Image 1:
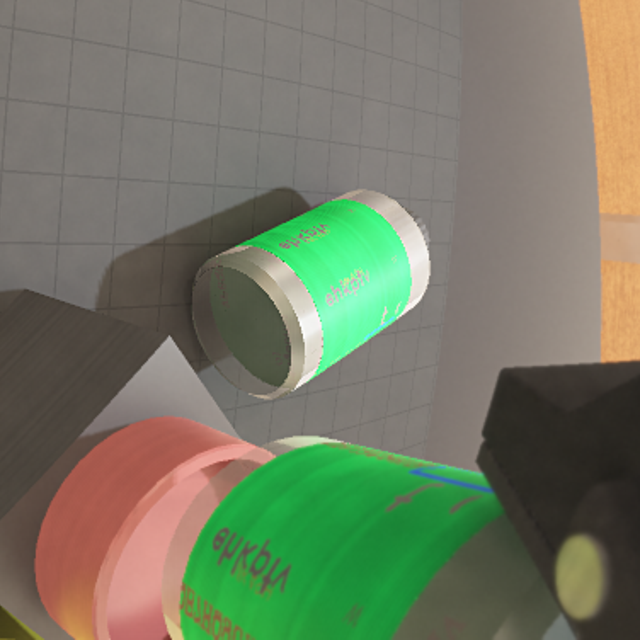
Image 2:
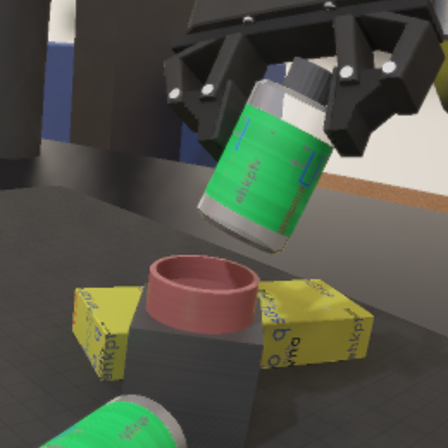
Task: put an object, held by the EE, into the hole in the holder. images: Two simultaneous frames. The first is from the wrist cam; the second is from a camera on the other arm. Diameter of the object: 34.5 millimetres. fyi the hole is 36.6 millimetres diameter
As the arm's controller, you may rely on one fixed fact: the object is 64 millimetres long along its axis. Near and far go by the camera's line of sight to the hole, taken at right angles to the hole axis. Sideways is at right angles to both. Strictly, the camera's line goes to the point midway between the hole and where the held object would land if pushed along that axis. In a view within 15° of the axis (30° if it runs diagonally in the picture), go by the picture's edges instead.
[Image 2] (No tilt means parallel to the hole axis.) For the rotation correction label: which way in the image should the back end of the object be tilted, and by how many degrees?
Left, 20°
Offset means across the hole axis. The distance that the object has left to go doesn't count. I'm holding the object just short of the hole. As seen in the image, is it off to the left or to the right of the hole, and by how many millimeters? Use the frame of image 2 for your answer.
To the right, 10 mm
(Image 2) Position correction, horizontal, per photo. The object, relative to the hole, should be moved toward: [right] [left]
Left
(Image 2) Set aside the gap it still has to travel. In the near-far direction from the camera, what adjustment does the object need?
Move it farther from the camera.
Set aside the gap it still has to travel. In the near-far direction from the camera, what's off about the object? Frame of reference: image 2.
It's too near the camera.
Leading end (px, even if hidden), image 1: (283, 565)
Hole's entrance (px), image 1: (208, 572)
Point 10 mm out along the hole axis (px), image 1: (255, 599)
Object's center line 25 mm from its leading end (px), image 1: (403, 629)
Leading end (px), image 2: (238, 233)
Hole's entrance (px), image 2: (205, 272)
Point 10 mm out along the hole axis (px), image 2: (208, 246)
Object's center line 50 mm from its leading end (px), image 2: (299, 105)
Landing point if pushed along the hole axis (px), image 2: (231, 279)
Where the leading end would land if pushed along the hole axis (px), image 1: (195, 518)
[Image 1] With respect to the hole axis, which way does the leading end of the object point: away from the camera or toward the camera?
Away
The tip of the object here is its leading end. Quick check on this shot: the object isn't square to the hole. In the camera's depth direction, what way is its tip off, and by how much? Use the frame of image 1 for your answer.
Away from the camera, 21°
